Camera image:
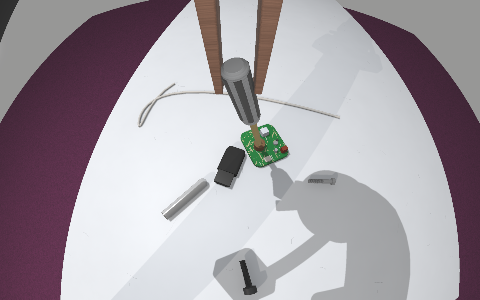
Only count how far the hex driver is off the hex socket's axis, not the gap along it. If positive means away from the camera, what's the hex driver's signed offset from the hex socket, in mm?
-6 mm

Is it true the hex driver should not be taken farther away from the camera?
No

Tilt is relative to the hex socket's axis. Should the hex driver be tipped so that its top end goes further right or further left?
right

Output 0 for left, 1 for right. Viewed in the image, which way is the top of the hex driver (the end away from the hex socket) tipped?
0

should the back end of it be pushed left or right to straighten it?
right

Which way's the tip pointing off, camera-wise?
Away from the camera.

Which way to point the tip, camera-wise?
Toward the camera.
